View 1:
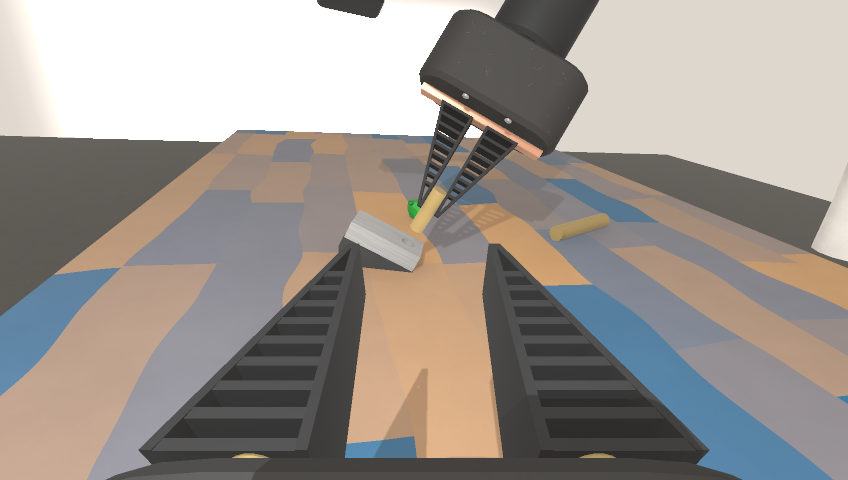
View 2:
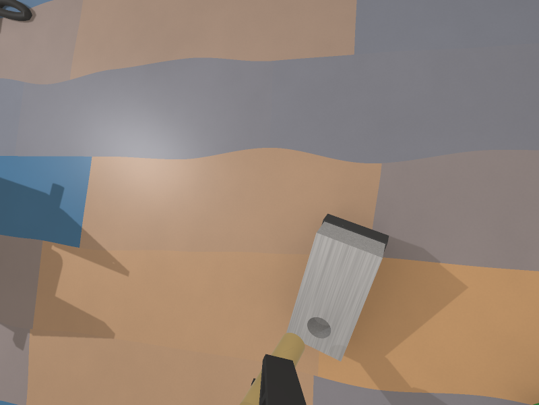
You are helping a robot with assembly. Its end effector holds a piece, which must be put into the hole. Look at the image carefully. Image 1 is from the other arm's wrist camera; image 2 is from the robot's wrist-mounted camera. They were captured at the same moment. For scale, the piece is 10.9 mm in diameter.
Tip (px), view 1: (416, 228)
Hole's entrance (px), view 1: (408, 242)
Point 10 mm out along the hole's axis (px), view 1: (413, 232)
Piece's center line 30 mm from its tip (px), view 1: (435, 197)
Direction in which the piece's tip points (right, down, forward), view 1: [-0.50, 0.75, 0.43]
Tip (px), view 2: (293, 343)
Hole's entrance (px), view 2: (318, 327)
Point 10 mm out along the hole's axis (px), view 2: (313, 341)
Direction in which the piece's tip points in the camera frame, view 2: [0.44, -0.30, 0.84]
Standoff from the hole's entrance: 17 mm
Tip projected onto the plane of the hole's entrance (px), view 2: (304, 319)
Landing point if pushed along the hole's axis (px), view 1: (406, 246)

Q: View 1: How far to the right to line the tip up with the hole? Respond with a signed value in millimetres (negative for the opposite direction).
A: 0

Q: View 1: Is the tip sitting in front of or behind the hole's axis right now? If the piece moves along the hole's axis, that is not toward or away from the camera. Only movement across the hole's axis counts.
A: In front

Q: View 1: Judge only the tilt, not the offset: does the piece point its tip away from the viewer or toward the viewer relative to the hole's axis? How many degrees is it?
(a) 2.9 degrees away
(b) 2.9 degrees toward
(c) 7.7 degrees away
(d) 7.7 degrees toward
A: a
